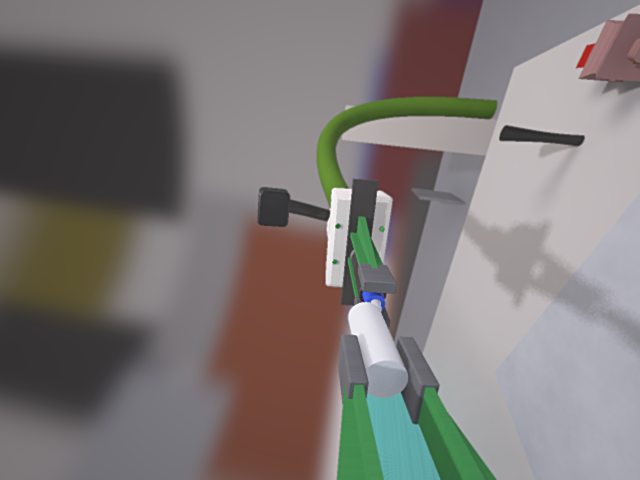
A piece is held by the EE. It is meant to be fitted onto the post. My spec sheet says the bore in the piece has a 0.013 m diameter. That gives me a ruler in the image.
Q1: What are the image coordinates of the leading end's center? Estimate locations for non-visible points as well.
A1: x=364, y=316
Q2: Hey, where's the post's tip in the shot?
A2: x=377, y=311
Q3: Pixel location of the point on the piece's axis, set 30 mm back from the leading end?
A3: x=378, y=359
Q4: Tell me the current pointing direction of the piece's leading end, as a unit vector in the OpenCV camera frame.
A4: [-0.02, -0.28, 0.96]
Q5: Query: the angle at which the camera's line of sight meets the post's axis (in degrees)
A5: 34°
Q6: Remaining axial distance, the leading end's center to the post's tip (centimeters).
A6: 0.48 cm
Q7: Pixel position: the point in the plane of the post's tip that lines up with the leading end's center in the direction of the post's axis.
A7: x=363, y=311
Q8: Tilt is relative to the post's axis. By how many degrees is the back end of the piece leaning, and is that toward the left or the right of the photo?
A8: 3°, toward the right.
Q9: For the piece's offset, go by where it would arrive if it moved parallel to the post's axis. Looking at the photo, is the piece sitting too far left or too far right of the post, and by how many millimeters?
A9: Too far left, 7.2 mm
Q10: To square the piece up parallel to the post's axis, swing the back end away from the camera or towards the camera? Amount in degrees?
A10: 0°
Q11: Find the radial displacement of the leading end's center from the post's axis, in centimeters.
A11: 0.74 cm
